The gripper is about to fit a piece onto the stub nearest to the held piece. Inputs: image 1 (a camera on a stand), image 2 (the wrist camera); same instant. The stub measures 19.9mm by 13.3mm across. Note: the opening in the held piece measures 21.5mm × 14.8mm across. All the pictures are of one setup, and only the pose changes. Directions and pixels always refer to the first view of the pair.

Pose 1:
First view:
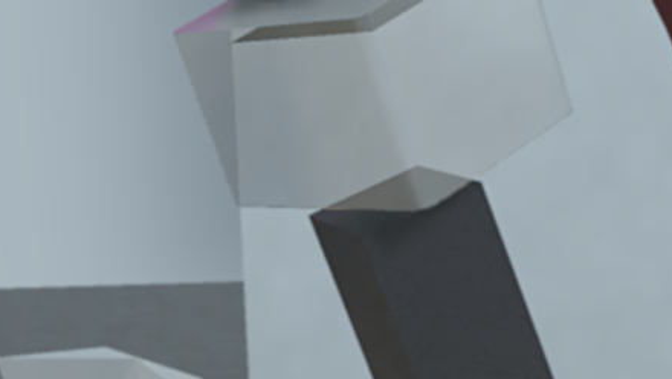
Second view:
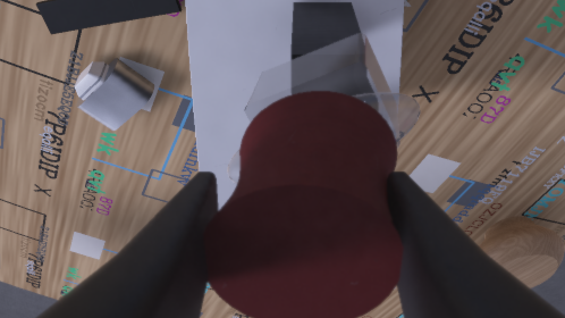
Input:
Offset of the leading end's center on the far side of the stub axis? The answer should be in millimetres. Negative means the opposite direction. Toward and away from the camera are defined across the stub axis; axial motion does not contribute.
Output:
+0.3
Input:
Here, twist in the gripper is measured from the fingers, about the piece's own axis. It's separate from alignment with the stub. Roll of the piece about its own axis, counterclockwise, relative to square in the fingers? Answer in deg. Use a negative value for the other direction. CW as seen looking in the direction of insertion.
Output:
+25
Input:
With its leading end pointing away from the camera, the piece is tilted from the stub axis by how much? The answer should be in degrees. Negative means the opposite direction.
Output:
+6
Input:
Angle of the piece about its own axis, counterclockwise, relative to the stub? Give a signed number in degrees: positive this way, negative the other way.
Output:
+25
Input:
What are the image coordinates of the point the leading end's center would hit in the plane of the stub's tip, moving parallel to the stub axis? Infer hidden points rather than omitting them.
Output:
x=410, y=190

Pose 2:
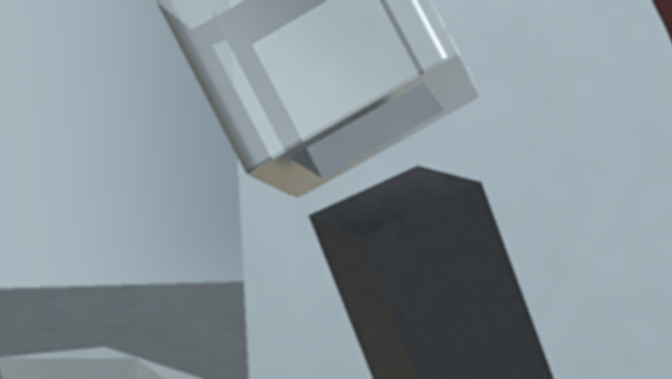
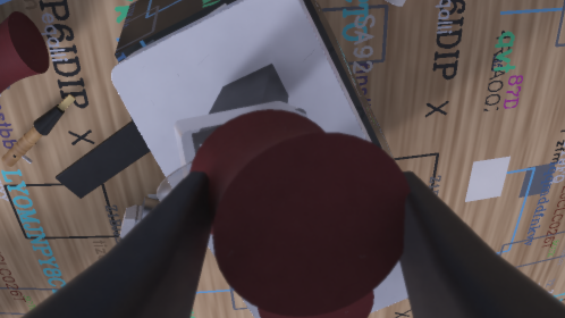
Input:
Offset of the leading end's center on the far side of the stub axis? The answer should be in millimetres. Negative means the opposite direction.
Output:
-0.1
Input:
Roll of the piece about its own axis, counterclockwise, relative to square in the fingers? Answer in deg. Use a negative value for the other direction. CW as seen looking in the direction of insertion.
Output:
+10
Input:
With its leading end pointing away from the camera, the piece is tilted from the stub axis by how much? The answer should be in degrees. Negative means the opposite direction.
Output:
-20
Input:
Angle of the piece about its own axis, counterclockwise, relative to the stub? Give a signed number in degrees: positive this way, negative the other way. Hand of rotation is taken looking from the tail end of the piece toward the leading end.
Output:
-18
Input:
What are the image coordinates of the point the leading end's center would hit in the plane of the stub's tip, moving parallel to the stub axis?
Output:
x=394, y=197
